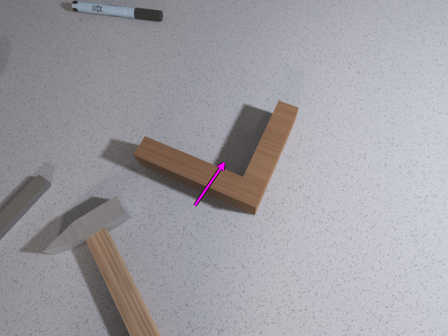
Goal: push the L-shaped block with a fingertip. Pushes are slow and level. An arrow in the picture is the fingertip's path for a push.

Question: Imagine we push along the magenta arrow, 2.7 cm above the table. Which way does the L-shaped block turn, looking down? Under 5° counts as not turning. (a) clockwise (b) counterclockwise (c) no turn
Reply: c
